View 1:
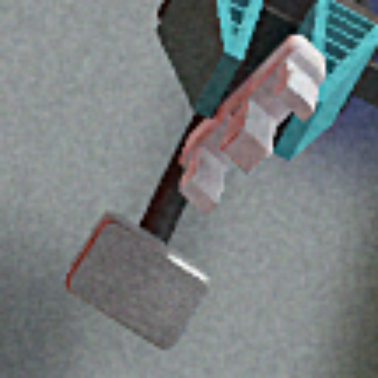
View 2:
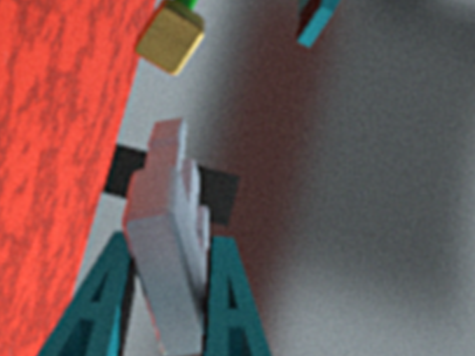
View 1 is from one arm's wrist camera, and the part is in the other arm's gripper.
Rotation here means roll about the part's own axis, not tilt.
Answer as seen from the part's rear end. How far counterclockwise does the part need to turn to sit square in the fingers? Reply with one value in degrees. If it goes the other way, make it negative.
-16

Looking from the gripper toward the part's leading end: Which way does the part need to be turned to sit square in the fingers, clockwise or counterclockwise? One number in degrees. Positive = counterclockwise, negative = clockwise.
-16
